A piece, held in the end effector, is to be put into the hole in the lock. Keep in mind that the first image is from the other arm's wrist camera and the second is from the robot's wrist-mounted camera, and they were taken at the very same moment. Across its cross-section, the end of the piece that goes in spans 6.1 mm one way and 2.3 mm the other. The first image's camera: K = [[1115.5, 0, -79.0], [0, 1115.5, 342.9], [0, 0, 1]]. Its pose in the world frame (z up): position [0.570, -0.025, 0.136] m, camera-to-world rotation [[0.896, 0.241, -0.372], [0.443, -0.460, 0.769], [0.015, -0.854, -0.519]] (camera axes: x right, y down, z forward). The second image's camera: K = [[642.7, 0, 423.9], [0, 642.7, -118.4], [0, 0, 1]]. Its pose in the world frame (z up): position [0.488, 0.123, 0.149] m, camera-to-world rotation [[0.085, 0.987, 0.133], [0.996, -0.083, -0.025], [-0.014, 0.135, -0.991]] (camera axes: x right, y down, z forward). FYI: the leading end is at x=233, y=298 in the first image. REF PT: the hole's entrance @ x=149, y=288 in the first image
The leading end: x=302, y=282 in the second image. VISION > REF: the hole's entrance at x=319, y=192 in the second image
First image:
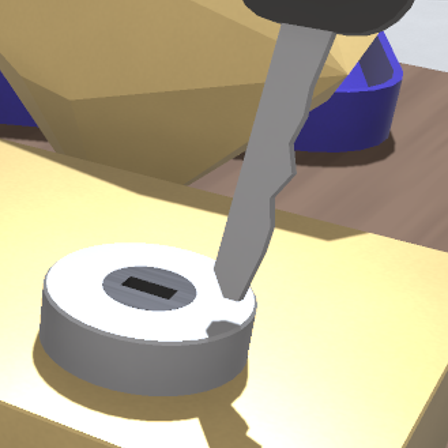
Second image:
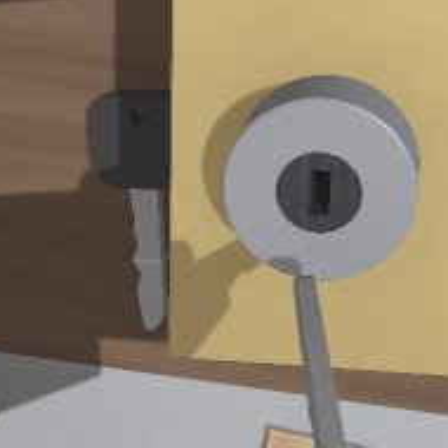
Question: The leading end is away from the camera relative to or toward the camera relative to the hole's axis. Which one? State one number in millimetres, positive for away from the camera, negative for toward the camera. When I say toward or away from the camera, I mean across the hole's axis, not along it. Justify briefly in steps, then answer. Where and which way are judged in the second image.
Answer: The second image: leading end at x=302, y=282, hole at x=319, y=192
The first image: leading end at x=233, y=298, hole at x=149, y=288
Let g be the gap along the axis, d the offset away from the second image's camera, and s the offset to the right in the second image
s ≈ 1.0 mm
In the second image it looks 11.0 mm out along the axis: 0.57 g + 0.82 d - 0.01 s = 11.0
In the first image it looks 0.0 mm out along the axis: 0.89 g - 0.25 d + 0.39 s = 0.0
Solving: g = 2.8 mm, d = 11.5 mm
Final answer: 11.5

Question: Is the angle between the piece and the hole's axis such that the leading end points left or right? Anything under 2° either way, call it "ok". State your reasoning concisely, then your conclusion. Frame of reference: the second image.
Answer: Leading end at x=302, y=282
20 mm back along its center line: x=324, y=419
If it were straight, that would be at x=264, y=424
The difference has a component of 57.4 px right
At about 9.39 px/mm, that's 57.4 / 9.39 = 6.1 mm
Its rear end leans asin(6.1 / 20) = 18° that way, so its leading end points left
Final answer: left
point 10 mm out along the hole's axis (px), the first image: x=158, y=217
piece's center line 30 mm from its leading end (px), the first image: x=303, y=50
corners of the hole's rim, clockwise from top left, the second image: x=309, y=169, x=331, y=170, x=328, y=216, x=307, y=214
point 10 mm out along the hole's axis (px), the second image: x=304, y=242
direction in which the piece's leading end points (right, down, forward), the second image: [-0.30, -0.15, 0.94]
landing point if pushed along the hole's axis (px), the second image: x=306, y=267
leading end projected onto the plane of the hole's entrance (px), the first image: x=229, y=318

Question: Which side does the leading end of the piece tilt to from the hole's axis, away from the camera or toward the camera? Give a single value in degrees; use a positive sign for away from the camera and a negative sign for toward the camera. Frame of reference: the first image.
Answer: -17

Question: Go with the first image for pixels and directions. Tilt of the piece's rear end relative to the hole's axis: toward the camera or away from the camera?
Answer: away
